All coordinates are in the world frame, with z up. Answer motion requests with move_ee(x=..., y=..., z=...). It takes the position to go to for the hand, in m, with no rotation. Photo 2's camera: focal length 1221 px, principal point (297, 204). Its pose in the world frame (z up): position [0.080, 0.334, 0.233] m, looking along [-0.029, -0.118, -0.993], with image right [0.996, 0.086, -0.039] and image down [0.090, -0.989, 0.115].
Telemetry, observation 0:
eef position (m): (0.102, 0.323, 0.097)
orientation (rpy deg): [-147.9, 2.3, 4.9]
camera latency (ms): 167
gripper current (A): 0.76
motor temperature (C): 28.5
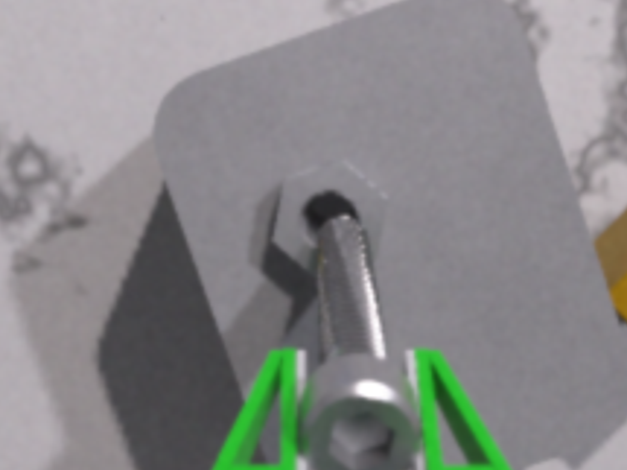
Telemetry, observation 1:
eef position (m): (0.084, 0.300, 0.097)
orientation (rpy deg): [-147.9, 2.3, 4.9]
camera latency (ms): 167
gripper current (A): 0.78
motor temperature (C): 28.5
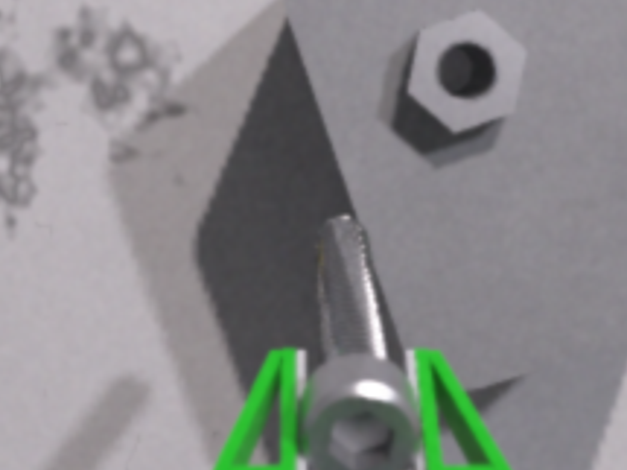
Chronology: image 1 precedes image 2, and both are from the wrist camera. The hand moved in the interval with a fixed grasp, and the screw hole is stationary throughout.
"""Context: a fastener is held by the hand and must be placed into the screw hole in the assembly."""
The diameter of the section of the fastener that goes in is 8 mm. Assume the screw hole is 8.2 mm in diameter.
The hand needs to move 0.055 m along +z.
move_ee(x=0.084, y=0.300, z=0.152)
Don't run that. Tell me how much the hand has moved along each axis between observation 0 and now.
(-0.018, -0.023, 0.000)
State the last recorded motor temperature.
28.5 C
